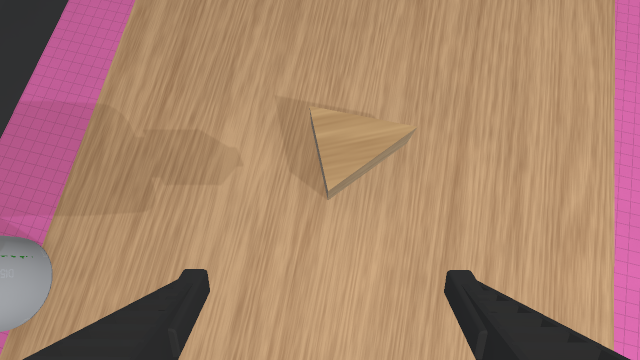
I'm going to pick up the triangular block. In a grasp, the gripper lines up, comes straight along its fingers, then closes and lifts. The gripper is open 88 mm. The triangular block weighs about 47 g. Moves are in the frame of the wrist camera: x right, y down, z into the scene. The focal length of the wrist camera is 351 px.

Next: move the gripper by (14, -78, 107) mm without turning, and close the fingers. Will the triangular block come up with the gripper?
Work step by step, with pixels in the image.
Open fingertips: (280, 121) and (409, 120)
Their height above the table: 44 mm
Way in: clear.
Between the pads: nothing. They close 8 mm short of it.
Answer: No
